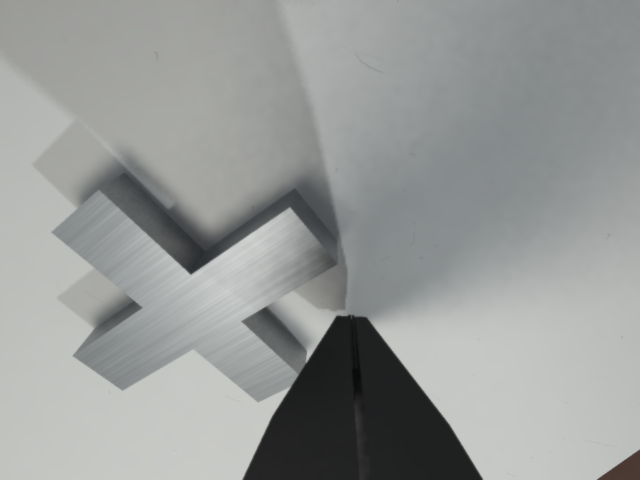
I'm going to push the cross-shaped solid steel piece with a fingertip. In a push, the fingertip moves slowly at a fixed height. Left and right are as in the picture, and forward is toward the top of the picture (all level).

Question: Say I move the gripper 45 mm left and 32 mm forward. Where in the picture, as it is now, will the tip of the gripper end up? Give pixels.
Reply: (216, 255)

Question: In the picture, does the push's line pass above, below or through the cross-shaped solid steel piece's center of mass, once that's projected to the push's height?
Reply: Above it

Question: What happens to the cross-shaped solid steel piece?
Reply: It slides, and turns counterclockwise by about 30° (seen from above).
